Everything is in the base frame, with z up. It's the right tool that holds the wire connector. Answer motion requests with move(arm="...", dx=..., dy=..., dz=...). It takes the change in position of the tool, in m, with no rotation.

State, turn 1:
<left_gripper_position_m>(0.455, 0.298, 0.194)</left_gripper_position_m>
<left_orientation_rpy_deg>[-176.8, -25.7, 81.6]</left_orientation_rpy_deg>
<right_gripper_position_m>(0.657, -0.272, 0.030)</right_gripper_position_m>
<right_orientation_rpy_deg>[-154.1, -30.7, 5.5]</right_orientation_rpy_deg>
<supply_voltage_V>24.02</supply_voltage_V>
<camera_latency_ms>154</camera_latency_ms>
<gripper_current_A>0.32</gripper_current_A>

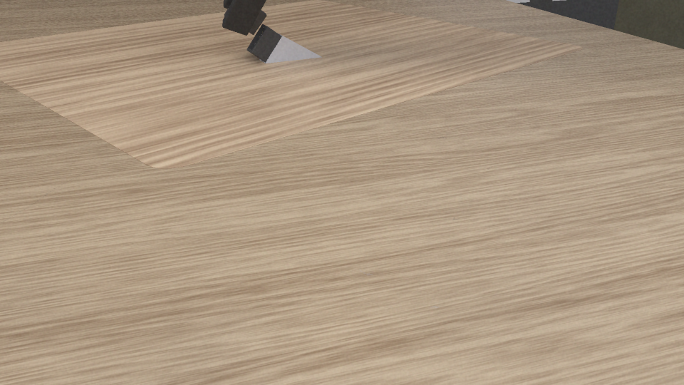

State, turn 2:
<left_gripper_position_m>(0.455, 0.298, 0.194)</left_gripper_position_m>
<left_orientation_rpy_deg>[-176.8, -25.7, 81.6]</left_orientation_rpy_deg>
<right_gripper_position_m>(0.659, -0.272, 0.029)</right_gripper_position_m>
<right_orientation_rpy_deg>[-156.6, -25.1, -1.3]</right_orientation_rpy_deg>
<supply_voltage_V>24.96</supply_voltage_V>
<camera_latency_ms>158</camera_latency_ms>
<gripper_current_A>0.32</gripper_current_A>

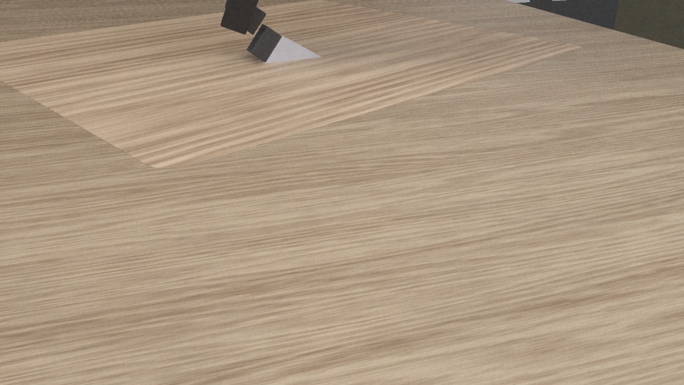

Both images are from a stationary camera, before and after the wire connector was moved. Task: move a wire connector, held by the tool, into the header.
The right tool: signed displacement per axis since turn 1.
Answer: (0.002, 0.000, -0.001)

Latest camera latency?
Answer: 158 ms

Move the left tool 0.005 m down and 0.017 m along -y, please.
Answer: move(arm="left", dx=0.000, dy=-0.017, dz=-0.005)
